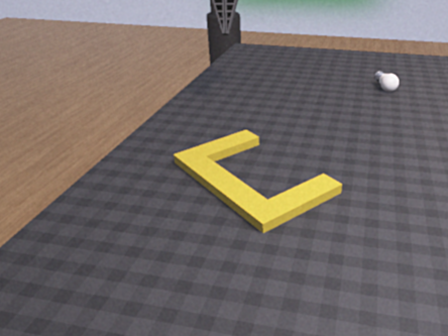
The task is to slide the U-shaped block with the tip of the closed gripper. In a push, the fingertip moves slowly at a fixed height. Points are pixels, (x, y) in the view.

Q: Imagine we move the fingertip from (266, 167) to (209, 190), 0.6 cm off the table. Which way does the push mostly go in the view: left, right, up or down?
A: left

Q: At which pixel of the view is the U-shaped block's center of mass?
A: (243, 176)

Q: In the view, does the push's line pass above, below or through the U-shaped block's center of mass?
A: Through it

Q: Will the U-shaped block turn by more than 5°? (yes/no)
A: no
